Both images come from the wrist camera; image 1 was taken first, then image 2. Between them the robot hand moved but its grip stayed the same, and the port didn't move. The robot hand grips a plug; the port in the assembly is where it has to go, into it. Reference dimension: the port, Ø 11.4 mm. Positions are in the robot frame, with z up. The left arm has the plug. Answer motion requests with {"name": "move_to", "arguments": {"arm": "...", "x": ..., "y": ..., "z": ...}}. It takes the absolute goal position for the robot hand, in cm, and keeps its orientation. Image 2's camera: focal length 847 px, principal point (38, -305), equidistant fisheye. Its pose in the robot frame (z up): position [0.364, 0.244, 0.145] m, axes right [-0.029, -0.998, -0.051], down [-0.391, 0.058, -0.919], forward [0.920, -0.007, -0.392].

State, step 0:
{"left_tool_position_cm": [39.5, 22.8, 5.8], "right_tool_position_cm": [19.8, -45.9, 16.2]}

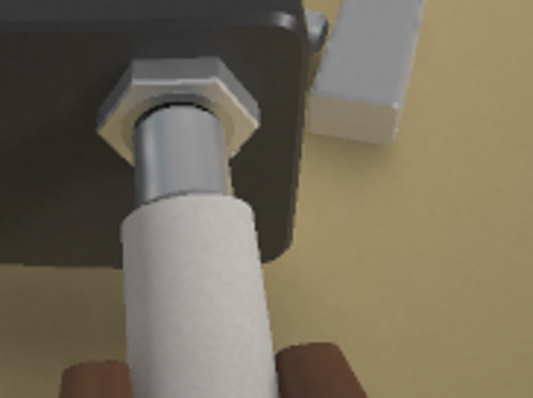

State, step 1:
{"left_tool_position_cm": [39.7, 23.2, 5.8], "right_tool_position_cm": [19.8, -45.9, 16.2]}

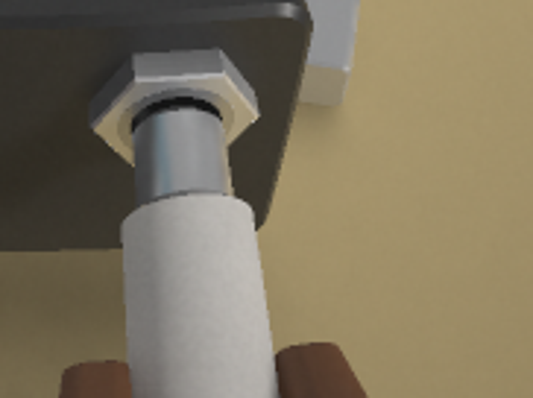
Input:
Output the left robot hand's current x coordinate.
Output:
39.7
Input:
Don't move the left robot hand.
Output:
{"name": "move_to", "arguments": {"arm": "left", "x": 39.7, "y": 23.2, "z": 5.8}}
